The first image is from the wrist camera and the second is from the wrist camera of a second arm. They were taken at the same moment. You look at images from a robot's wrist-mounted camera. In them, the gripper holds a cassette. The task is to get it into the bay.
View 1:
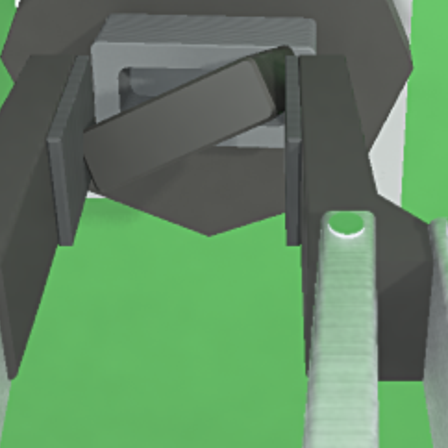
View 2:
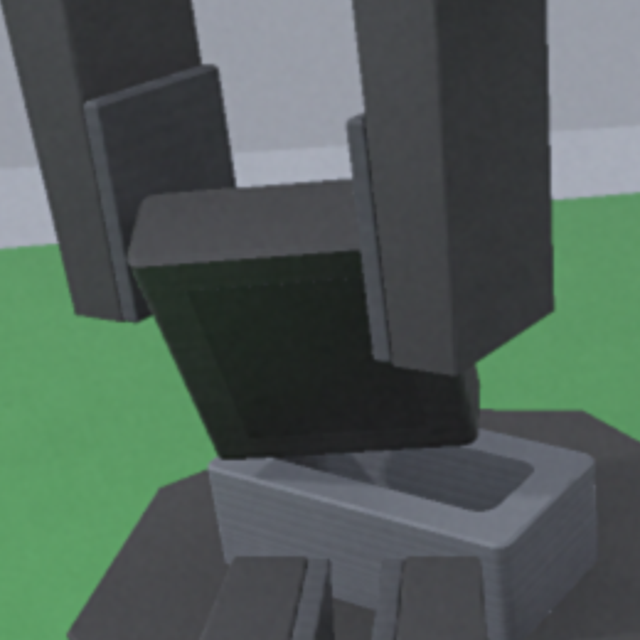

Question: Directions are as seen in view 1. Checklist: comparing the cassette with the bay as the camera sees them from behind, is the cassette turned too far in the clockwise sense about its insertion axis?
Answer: No

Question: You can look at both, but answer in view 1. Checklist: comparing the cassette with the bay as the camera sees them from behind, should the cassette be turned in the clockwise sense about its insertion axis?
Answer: Yes

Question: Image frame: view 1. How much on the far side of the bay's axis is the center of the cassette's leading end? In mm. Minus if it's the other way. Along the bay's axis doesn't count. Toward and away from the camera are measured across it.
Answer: -3

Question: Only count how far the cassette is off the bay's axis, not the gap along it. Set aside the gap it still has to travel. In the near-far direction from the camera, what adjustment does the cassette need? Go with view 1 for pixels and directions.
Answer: Move it farther from the camera.

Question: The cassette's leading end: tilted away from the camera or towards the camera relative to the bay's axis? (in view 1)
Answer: Away

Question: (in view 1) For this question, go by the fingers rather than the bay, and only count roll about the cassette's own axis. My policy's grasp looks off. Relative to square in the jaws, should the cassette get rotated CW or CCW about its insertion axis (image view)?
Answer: CW

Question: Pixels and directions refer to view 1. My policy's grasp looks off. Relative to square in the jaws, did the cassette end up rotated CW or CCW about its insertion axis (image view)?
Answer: CCW

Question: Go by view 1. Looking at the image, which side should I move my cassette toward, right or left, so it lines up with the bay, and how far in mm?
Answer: Left, 5 mm

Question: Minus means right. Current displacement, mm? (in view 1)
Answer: -5 mm

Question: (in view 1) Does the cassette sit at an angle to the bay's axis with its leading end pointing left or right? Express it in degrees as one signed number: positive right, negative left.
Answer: +12

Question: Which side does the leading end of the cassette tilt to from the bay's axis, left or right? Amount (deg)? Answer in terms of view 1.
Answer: Right, 12°
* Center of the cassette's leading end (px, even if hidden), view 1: x=225, y=101
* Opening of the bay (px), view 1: x=203, y=97
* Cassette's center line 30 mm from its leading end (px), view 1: x=184, y=120
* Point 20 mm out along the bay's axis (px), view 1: x=190, y=146
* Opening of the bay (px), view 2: x=397, y=460
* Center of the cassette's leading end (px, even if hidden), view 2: x=349, y=421
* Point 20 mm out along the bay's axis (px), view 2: x=381, y=320
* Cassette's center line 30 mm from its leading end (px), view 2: x=294, y=259
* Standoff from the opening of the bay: 6 mm
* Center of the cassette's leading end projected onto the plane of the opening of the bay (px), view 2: x=355, y=459
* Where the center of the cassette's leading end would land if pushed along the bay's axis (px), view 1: x=228, y=88

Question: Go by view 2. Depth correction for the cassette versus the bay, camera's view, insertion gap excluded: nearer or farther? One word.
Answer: nearer

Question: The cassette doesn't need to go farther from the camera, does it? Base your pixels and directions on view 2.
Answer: No, it doesn't.

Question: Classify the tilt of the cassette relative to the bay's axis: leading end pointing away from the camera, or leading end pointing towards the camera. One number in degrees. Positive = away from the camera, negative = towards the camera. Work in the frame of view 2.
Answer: +22
